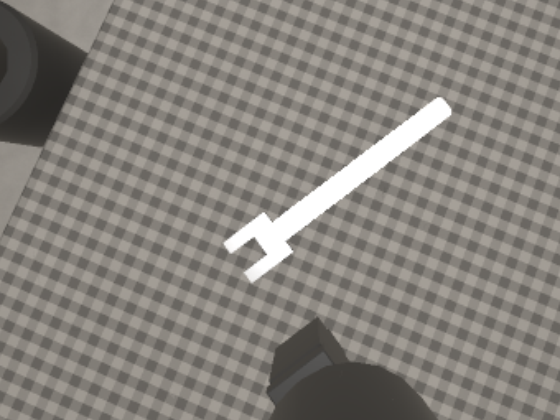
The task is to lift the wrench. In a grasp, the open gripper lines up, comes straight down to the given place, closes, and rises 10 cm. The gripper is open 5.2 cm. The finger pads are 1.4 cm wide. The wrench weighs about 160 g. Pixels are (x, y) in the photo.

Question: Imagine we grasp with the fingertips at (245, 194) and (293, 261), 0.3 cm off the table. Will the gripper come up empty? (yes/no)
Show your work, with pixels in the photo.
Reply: Way in: clear.
The fingers overlap it by 0.6 cm from their tips.
Width at the pads: 3.0 cm
Once gripped, the pads press on it head-on.
Weight: about 160 g
Center of mass: (333, 189), 4.7 cm horizontally from the middle of where it's gripped
The pads can hold that.
Answer: no
